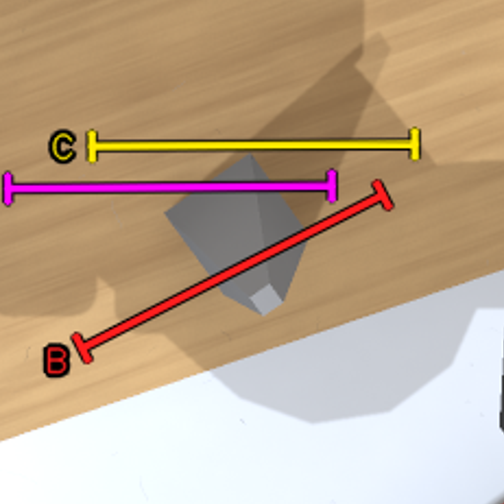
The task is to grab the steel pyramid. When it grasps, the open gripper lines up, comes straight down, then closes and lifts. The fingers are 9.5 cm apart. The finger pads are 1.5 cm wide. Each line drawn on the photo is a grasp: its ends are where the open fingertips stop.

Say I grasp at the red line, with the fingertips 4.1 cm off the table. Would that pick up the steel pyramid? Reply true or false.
true
